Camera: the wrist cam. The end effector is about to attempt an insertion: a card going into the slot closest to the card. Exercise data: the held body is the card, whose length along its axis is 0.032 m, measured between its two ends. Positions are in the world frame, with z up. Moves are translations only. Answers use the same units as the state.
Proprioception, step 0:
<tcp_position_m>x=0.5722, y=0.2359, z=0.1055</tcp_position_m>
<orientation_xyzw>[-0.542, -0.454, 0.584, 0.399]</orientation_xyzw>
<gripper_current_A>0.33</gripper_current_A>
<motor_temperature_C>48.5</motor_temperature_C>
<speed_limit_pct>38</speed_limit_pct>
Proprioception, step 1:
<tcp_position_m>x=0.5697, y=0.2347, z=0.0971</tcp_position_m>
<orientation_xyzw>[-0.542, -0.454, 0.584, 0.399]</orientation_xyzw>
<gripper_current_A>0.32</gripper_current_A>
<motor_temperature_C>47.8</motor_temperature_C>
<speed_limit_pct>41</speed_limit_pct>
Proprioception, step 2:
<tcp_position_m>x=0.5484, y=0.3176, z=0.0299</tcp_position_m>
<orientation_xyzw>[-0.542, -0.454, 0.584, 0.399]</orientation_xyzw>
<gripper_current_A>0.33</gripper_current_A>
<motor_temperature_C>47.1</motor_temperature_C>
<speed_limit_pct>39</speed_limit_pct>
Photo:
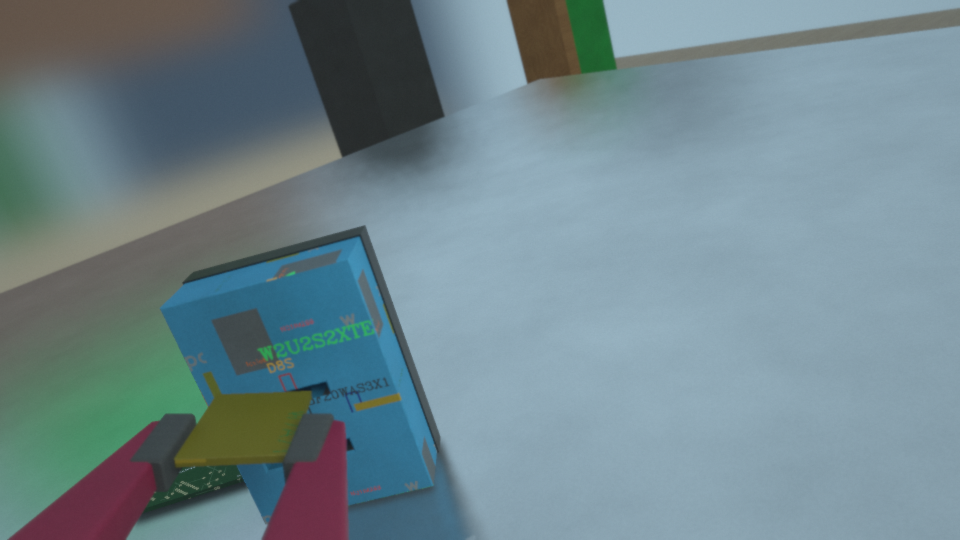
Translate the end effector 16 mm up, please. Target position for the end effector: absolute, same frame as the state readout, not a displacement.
x=0.5484, y=0.3176, z=0.0459

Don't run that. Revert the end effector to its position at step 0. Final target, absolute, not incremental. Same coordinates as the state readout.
x=0.5722, y=0.2359, z=0.1055

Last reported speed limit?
39%
